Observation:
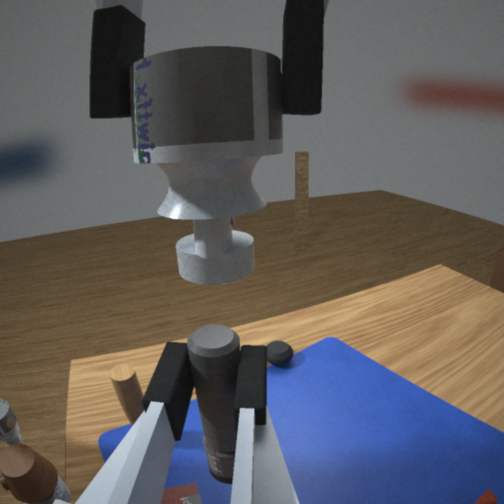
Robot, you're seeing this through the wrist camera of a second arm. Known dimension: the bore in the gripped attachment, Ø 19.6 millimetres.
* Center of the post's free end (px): (212, 335)
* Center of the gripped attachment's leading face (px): (216, 268)
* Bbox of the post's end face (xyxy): [192, 324, 233, 348]
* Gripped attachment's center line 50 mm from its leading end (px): (206, 99)
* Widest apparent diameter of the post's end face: 42 px
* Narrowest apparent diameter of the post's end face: 24 px
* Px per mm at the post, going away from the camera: 1.7
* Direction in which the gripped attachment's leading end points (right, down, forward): [0.03, 0.96, 0.29]
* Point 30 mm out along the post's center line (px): (205, 254)
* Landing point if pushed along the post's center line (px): (222, 335)
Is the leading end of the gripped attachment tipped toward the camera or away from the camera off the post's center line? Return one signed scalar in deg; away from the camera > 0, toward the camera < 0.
-1
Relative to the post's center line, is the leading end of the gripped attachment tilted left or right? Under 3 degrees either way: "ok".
ok
